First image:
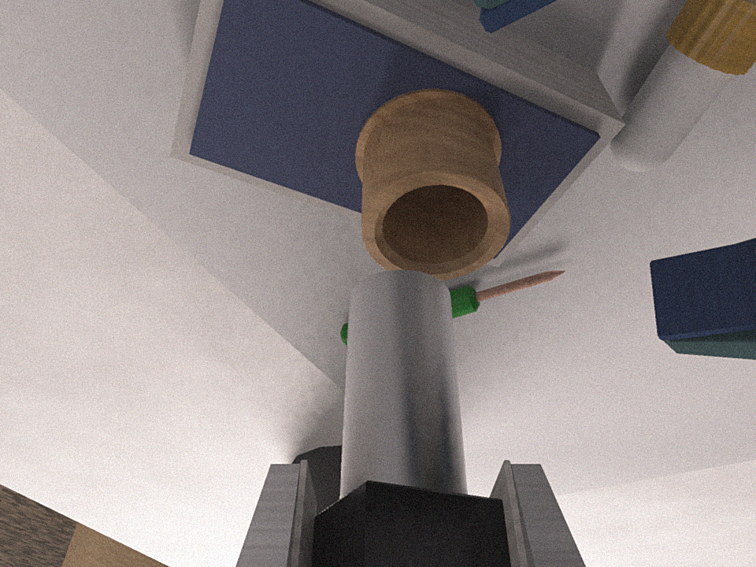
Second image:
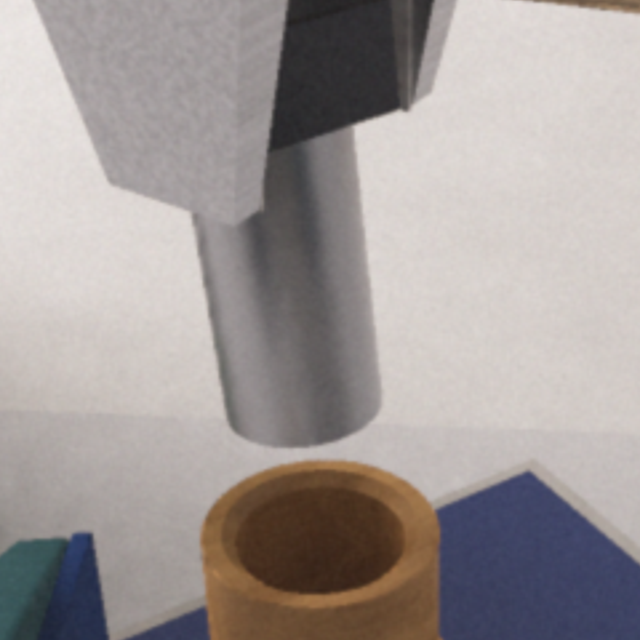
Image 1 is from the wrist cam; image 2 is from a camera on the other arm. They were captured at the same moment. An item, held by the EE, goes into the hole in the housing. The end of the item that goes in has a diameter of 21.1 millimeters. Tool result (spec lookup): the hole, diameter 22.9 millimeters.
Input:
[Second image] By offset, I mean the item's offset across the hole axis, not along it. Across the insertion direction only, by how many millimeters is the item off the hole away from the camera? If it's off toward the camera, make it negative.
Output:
+10.7 mm

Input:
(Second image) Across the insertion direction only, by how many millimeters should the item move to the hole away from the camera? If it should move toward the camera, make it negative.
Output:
-10.7 mm

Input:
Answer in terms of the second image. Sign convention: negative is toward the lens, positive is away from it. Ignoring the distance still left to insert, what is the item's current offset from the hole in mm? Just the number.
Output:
10.7

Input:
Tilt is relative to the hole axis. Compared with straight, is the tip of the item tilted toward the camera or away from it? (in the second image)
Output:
The tip is tilted 3.7° toward the camera.

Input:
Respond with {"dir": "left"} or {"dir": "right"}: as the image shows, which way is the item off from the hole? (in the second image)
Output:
{"dir": "left"}

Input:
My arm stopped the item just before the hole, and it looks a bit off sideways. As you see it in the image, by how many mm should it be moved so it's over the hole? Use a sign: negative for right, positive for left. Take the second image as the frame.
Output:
-1.3 mm

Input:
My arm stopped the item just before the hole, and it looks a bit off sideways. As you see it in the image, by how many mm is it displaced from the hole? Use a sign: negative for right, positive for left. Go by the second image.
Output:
+1.3 mm

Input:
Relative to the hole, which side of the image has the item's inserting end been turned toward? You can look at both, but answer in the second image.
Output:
Right
